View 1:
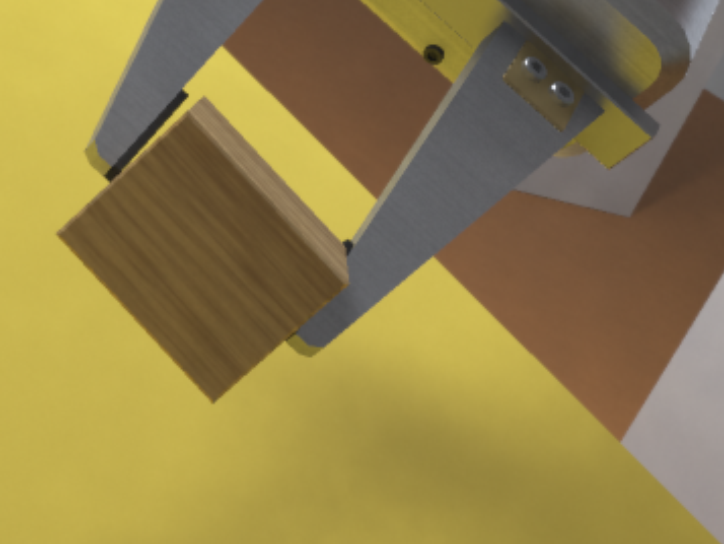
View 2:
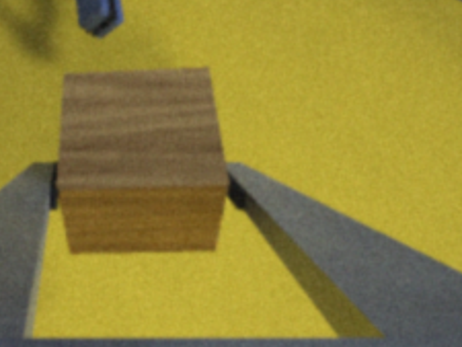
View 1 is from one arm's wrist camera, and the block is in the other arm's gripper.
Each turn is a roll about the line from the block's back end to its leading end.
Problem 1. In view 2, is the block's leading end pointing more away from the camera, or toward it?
away

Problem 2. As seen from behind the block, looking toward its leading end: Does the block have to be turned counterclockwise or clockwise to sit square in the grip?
clockwise

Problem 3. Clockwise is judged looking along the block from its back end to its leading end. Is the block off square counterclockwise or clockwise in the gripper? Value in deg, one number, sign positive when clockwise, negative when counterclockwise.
-5

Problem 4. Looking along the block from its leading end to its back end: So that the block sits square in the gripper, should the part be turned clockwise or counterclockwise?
counterclockwise
